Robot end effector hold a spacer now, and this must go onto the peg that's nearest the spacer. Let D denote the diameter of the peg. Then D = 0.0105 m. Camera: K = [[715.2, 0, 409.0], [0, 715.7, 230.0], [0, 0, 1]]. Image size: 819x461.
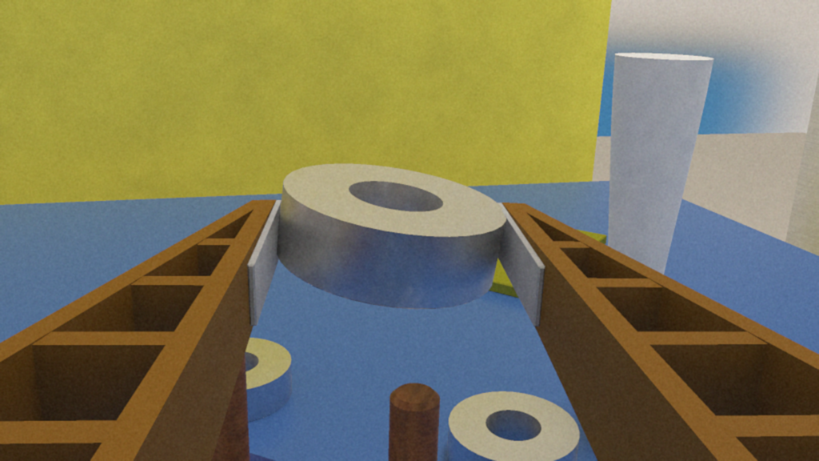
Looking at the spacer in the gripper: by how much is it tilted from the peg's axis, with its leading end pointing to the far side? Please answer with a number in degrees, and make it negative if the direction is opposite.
1.4
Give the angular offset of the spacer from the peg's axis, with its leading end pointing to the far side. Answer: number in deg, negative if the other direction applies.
1.4
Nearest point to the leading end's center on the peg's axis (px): (419, 259)
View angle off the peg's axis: 59.7 degrees
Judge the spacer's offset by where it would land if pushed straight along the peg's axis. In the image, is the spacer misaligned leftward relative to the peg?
Yes
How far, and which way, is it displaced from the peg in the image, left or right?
6.6 mm left
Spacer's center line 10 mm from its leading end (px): (393, 211)
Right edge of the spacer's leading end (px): (491, 276)
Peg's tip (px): (415, 392)
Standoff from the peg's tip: 29.2 mm
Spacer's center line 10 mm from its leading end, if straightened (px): (386, 210)
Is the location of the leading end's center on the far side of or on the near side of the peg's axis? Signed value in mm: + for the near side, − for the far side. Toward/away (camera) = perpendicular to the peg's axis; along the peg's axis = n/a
0.9
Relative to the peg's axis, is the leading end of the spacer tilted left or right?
Left
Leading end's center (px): (385, 260)
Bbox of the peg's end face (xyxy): [395, 382, 434, 403]
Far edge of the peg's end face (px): (414, 382)
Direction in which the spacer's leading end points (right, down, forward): [-0.16, 0.93, 0.32]
